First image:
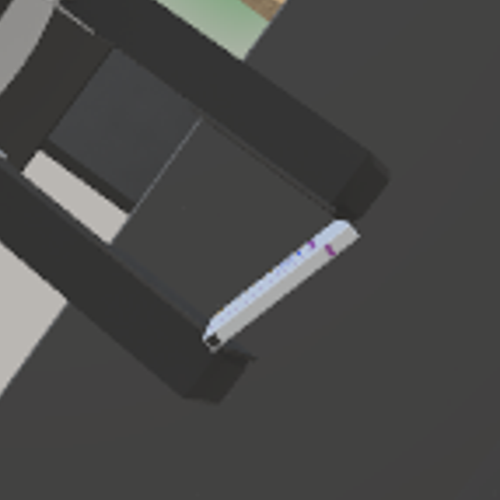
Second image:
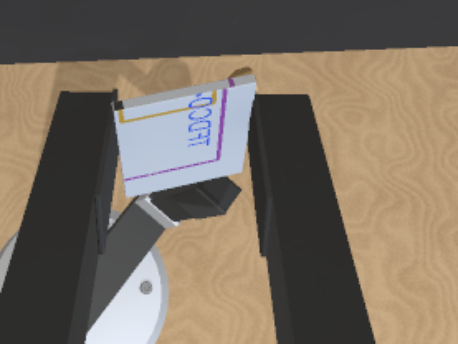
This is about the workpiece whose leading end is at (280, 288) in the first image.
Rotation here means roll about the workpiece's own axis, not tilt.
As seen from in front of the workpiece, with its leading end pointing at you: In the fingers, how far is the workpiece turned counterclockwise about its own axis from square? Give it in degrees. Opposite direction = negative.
-15

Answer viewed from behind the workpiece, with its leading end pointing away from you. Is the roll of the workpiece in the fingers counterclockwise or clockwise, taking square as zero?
Counterclockwise

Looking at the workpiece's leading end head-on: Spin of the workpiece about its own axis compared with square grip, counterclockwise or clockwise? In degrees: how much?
15 degrees clockwise
